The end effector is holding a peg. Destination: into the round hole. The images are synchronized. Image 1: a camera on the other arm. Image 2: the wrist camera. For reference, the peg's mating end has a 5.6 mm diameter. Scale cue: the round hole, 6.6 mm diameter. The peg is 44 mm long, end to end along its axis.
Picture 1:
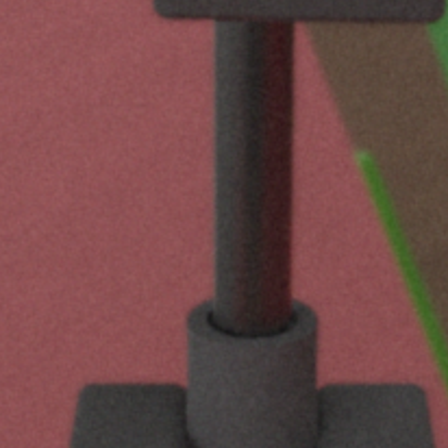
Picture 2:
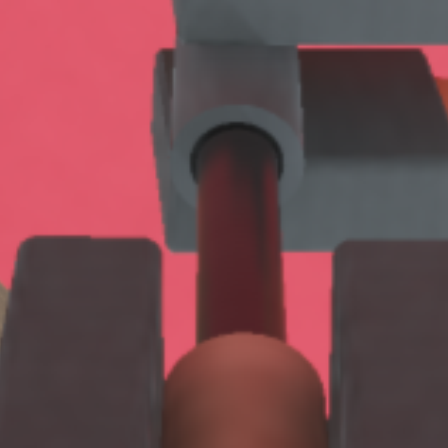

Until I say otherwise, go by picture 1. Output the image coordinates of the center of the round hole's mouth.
(252, 318)
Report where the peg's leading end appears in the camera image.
(252, 316)
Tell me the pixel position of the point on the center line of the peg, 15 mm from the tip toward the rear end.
(253, 115)
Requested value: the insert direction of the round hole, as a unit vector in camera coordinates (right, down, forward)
[0.00, 0.97, 0.23]
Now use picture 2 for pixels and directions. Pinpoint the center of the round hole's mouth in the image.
(236, 163)
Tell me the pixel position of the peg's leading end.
(237, 164)
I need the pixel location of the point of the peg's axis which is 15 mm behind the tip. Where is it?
(240, 293)
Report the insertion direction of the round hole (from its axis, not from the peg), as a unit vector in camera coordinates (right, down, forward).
[0.01, -0.35, 0.94]
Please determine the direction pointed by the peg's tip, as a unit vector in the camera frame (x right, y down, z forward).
[-0.01, -0.35, 0.94]
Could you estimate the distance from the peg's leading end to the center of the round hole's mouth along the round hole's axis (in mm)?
0.2 mm
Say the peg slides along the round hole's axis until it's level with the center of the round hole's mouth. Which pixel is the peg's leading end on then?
(237, 163)
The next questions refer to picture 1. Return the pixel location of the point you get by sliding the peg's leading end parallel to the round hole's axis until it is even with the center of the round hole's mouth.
(252, 318)
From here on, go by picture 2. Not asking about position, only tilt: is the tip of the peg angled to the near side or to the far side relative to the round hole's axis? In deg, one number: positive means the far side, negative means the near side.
0
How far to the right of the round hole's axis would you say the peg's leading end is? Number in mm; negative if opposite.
0.0
